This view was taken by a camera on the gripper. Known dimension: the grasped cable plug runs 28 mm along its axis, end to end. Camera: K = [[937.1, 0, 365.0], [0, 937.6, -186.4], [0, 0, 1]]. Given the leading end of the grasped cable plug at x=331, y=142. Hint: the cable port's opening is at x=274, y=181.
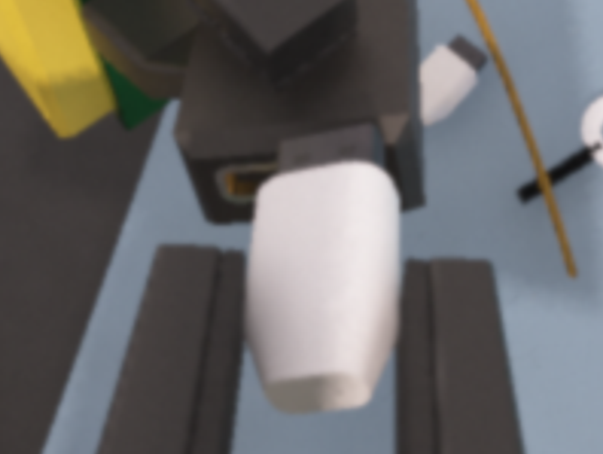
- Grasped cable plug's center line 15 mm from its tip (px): x=324, y=263
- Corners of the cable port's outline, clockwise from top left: x=222, y=173, x=320, y=165, x=326, y=190, x=230, y=197
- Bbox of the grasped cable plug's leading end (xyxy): [277, 120, 386, 164]
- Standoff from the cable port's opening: 1.9 mm
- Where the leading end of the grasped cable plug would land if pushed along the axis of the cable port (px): x=332, y=129
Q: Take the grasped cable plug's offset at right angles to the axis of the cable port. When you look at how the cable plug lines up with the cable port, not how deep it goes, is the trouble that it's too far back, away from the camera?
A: No
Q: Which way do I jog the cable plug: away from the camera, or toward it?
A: away
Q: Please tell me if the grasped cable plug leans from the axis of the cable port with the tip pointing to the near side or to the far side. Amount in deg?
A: 0°
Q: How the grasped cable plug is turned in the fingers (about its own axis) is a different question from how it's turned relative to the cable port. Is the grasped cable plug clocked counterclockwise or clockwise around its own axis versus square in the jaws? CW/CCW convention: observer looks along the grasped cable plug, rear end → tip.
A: Counterclockwise
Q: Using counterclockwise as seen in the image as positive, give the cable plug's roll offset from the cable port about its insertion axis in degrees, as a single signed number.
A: 10
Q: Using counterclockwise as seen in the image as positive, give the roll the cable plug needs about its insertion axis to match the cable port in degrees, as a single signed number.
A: -10
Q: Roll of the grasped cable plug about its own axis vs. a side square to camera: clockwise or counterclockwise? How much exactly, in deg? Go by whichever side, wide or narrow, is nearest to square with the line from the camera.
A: 21° counterclockwise
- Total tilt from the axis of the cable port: 0°
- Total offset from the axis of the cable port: 12.4 mm
